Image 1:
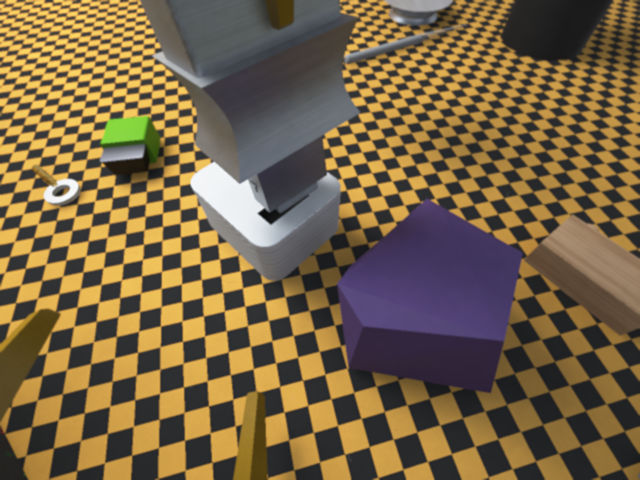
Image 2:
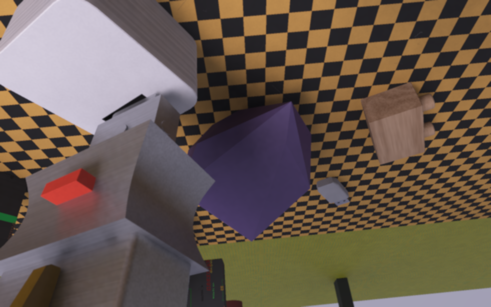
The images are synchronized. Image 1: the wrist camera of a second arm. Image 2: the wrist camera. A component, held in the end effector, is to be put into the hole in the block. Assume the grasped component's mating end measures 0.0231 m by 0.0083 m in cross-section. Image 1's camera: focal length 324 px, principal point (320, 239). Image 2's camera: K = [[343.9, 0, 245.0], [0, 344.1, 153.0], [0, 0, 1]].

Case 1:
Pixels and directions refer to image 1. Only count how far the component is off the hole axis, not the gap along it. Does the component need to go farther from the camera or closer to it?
Closer to the camera, by 2.9 mm.

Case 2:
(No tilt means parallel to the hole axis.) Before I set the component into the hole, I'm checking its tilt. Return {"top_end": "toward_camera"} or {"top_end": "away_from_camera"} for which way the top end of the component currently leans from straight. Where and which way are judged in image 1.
{"top_end": "away_from_camera"}

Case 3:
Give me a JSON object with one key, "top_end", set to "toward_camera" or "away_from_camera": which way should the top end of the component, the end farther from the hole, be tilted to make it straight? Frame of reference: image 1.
{"top_end": "toward_camera"}

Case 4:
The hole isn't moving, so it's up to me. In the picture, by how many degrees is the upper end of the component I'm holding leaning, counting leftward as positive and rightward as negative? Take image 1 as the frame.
5°

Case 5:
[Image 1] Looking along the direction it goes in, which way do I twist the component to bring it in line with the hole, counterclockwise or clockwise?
Twist it 5° counterclockwise.

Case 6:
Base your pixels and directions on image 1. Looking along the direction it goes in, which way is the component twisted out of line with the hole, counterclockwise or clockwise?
It's twisted 5° clockwise out of line.

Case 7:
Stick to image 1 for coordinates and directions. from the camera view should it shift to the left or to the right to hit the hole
to the left
